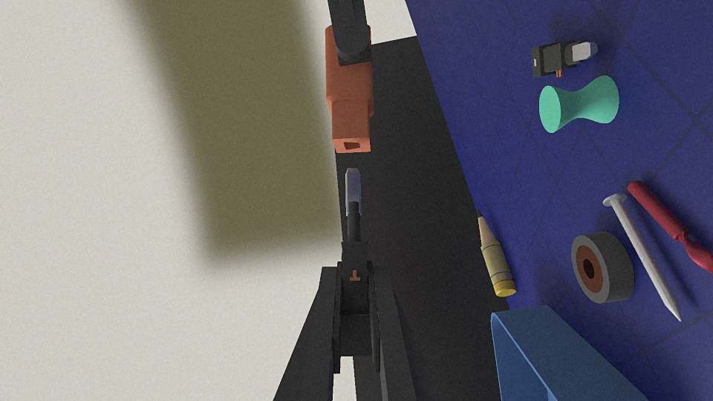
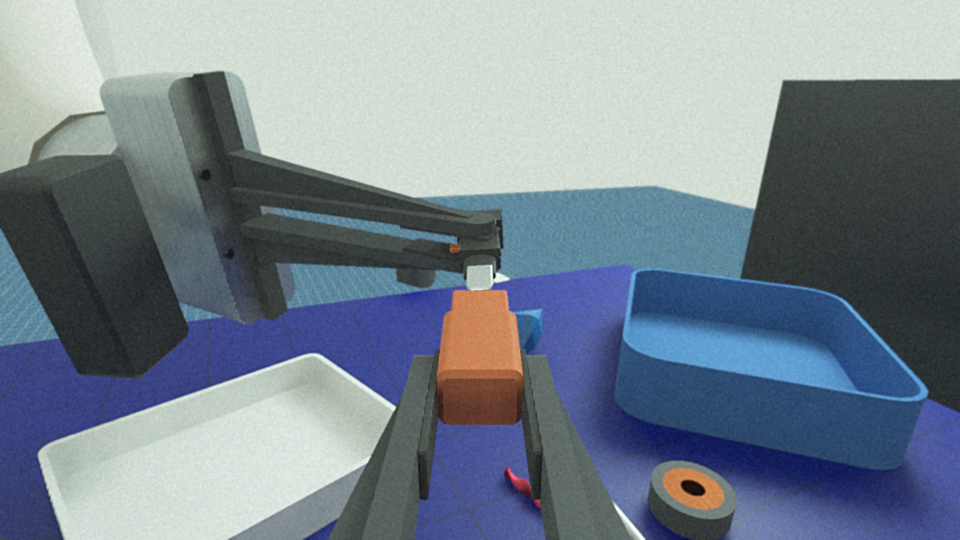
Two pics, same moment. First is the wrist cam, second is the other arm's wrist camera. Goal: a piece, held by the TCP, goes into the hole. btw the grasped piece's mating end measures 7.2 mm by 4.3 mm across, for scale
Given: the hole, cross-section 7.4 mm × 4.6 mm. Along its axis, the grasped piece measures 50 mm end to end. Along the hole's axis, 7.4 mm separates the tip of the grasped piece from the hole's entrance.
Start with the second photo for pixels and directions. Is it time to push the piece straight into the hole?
Not yet. Roll the piece 4 degrees counterclockwise, as seen from its tail end. Then push it straight in.
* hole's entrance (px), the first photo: [352, 145]
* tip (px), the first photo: [352, 169]
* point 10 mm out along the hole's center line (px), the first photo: [353, 178]
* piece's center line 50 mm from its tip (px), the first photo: [356, 349]
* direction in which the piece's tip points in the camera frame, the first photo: [-0.02, -0.98, 0.17]
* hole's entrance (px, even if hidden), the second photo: [480, 308]
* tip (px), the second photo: [479, 294]
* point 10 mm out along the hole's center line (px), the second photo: [480, 290]
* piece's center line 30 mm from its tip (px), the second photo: [479, 248]
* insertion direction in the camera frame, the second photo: [0.00, 0.44, -0.90]
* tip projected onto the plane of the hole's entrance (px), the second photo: [479, 308]
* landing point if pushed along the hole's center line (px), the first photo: [352, 145]
